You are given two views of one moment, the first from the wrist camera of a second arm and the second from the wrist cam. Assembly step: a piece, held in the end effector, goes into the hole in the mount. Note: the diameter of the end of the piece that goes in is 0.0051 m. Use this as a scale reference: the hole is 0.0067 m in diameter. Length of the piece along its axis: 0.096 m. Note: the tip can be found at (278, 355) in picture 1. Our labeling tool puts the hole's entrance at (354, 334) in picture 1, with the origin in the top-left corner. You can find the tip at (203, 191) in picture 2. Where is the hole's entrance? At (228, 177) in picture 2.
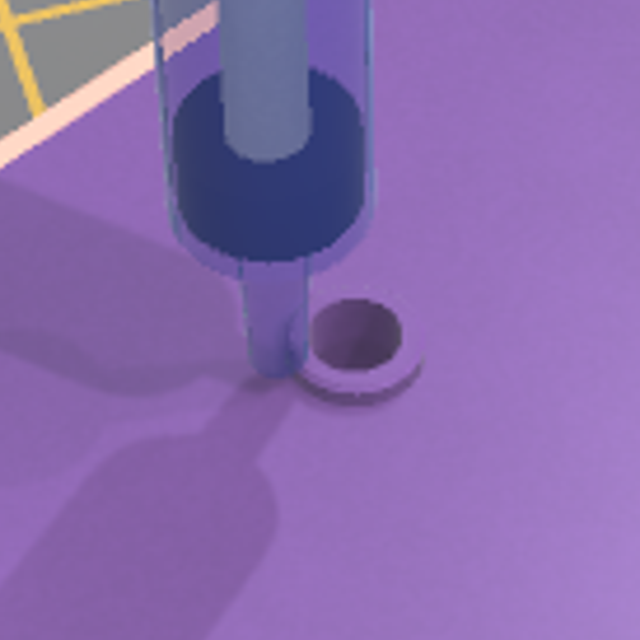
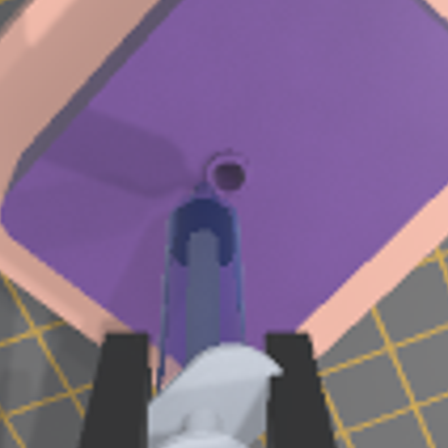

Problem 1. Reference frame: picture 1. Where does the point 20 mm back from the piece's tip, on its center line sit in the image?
(269, 162)

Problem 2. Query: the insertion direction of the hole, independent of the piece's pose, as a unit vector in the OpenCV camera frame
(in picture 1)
[0.06, 0.68, 0.73]

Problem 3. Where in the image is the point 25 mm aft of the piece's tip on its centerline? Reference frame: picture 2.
(203, 247)

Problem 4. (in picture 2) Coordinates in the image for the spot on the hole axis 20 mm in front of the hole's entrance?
(230, 220)

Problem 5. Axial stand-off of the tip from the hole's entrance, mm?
0.7 mm

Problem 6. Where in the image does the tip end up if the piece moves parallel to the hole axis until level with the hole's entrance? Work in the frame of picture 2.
(203, 189)

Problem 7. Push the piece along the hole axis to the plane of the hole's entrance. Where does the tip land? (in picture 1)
(278, 361)

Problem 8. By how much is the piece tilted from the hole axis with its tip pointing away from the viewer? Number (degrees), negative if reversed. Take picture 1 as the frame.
0

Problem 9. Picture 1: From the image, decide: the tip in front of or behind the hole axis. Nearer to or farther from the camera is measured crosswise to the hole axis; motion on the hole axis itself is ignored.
in front

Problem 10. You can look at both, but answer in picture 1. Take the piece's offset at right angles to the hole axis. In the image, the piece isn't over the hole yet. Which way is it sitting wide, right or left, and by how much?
Left, 5.4 mm

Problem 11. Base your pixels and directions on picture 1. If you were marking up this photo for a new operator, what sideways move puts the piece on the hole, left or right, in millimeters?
Right, 5.4 mm
